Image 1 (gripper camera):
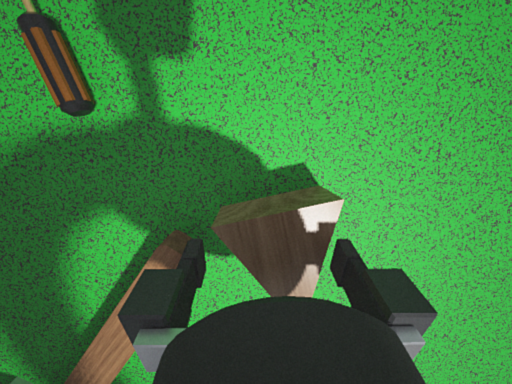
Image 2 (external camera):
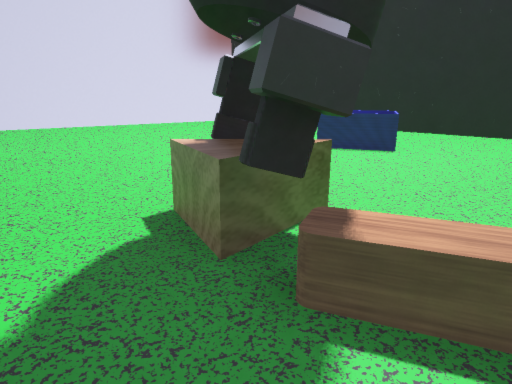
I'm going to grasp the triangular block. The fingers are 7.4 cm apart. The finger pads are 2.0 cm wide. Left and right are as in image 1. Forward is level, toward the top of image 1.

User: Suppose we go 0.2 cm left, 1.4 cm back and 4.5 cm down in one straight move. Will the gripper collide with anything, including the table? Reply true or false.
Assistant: true
